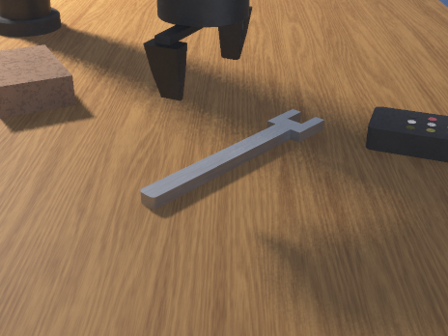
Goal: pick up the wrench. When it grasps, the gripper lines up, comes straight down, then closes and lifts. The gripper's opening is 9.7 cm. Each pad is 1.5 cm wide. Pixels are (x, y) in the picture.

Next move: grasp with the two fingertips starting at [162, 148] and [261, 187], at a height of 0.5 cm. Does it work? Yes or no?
Yes
